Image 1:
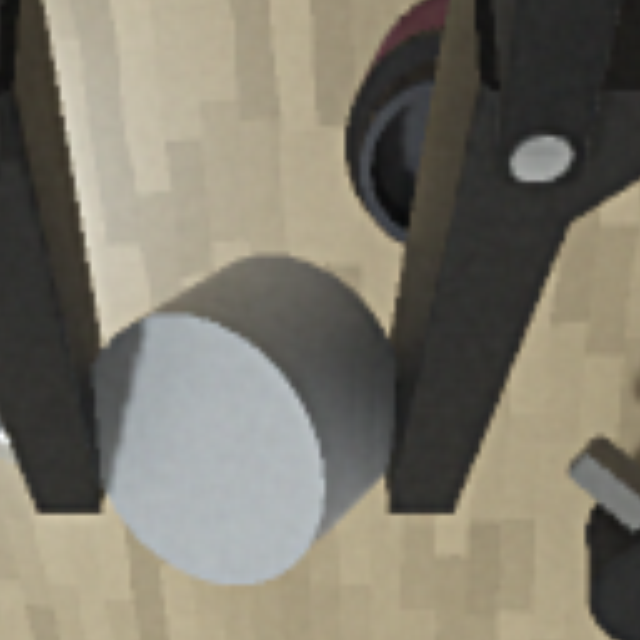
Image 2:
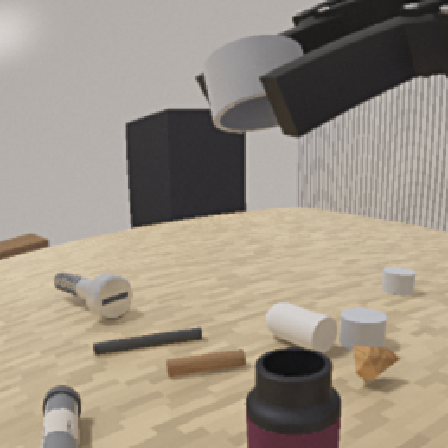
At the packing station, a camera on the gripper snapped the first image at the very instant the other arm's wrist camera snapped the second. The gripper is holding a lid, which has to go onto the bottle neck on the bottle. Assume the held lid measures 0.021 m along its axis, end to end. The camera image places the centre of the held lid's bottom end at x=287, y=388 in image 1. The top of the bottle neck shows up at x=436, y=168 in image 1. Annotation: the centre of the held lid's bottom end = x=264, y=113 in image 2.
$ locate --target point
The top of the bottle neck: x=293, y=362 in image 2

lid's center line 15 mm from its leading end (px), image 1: x=225, y=437
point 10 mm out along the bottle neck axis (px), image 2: x=293, y=336
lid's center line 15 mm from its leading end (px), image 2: x=255, y=74
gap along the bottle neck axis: 84.5 mm
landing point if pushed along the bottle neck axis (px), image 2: x=266, y=353
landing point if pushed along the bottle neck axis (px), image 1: x=364, y=188

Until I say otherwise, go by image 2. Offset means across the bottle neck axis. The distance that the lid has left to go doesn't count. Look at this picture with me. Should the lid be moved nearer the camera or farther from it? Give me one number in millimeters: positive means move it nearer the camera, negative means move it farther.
+8.0 mm

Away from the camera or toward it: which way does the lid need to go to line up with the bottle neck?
toward

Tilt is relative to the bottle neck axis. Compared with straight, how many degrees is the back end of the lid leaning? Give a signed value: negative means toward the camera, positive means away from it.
+16°

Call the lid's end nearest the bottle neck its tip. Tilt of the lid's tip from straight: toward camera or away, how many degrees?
Toward, 16°

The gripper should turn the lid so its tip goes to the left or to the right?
So the tip goes to the left.

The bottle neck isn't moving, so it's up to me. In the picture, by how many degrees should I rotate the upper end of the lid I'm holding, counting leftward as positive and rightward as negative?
-12°

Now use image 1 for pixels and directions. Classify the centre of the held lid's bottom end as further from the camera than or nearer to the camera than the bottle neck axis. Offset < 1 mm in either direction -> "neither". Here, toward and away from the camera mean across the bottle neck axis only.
further

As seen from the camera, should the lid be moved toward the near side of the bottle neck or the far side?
near
